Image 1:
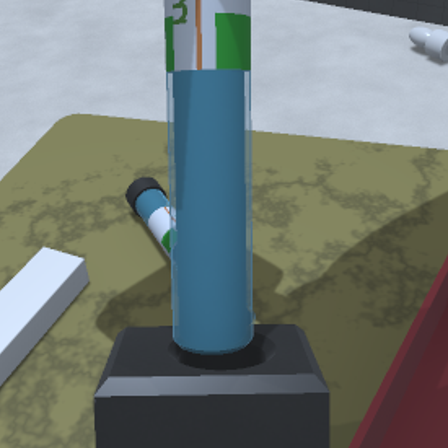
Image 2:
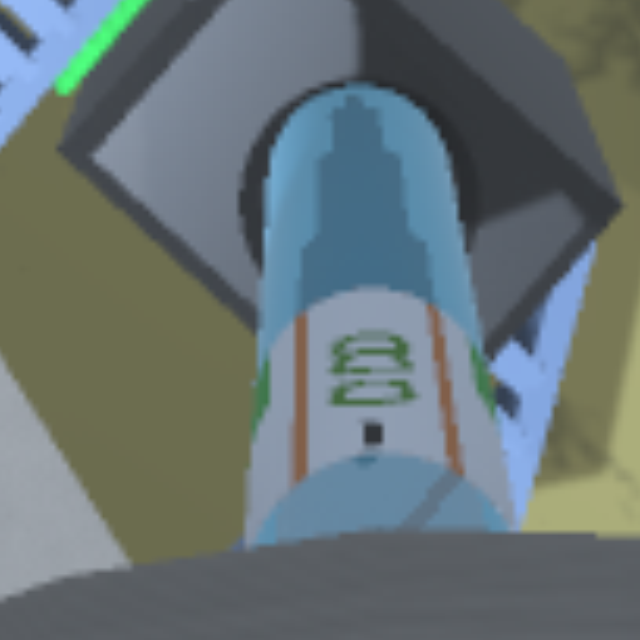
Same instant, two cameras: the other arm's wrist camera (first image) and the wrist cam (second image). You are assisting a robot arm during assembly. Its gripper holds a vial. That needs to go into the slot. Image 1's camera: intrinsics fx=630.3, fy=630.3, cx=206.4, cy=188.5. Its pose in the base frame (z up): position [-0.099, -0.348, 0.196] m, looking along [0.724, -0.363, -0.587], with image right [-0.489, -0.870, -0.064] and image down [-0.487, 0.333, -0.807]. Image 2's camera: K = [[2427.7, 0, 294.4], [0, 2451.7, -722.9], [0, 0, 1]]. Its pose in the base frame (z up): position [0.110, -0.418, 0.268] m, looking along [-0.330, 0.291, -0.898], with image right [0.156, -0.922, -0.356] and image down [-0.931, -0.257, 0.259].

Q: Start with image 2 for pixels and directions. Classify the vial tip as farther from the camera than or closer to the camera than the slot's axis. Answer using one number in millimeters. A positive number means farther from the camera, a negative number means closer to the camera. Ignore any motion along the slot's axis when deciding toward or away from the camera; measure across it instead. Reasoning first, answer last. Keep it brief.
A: Image 2: tip at (359, 175), slot at (359, 202)
Image 1: tip at (213, 340), slot at (222, 347)
Let g be the gap along the axis, d the offset away from image 2's camera, and s the offset to the right in image 2
s ≈ 0.1 mm
In image 2 it looks -2.1 mm out along the axis: 0.29 g + 0.96 d = -2.1
In image 1 it looks 1.3 mm out along the axis: 0.93 g - 0.26 d + 0.27 s = 1.3
Solving: g = 0.7 mm, d = -2.4 mm
Answer: -2.4
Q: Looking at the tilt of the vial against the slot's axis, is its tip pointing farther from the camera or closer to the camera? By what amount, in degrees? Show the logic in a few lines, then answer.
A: If it were straight, the vial would be seen about 16° from end-on
It's seen about 16° from end-on
Its tail end leans 16 - 16 = 0°
Answer: 0°
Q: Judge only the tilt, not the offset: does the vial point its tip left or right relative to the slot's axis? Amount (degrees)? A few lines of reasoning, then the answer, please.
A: Tip at (359, 175)
50 mm back along its center line: (373, 410)
If it were straight, that would be at (373, 410)
The difference has a component of 0.0 px left
At about 15.68 px/mm, that's 0.0 / 15.68 = 0.0 mm
Its tail end leans asin(0.0 / 50) = 0° that way
Answer: 0°
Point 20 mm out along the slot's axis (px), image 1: (220, 243)
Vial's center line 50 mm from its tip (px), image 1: (208, 74)
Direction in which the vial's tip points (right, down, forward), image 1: [0.02, 0.99, 0.14]
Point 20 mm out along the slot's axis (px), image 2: (364, 284)
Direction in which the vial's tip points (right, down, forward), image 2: [0.01, 0.07, 1.00]
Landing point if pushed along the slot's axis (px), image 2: (358, 173)
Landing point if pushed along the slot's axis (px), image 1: (213, 344)
